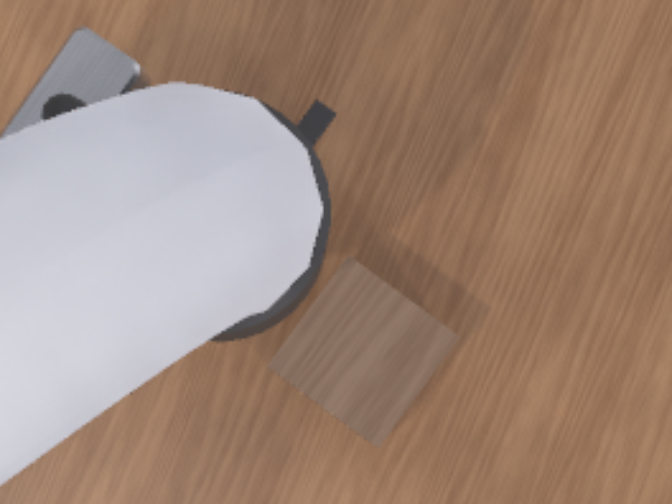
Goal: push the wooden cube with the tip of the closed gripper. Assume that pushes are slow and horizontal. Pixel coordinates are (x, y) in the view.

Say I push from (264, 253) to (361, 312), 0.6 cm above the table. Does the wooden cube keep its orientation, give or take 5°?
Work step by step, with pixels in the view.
In the view, it goes mostly right.
The center of mass is at (361, 353).
The push's line passes above the center of mass.
Pushing right, above the center of mass, turns it clockwise.
Answer: No.
